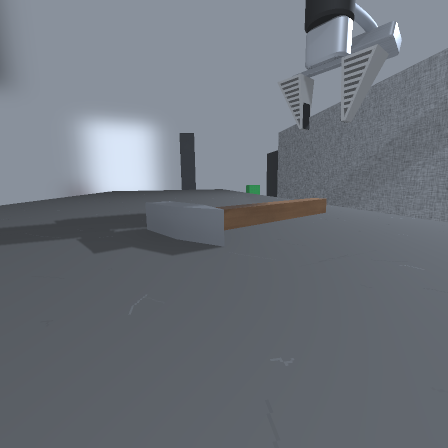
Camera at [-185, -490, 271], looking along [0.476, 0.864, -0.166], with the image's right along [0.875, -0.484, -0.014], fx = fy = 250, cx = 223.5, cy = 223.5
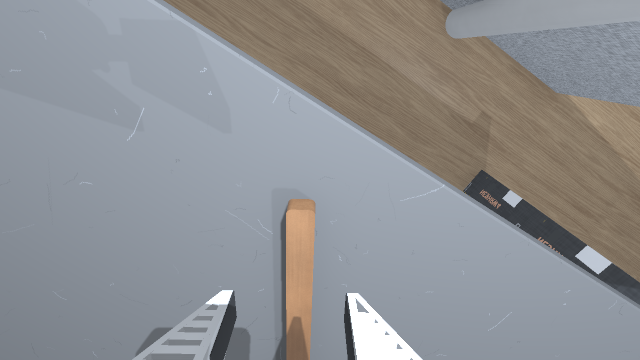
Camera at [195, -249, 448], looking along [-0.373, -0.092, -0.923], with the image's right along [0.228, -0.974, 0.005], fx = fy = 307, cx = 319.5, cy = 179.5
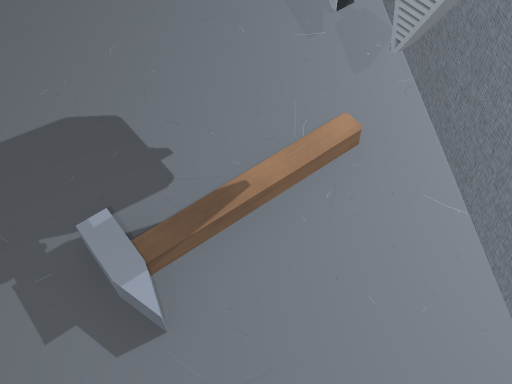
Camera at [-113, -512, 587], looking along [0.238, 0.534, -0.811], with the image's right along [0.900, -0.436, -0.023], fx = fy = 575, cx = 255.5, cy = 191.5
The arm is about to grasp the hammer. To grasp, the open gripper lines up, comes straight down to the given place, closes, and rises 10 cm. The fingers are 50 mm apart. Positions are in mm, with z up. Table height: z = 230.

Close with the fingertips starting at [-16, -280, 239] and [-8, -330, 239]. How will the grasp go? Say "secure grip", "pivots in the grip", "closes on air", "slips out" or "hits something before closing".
hits something before closing

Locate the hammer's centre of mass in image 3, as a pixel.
[139, 253]
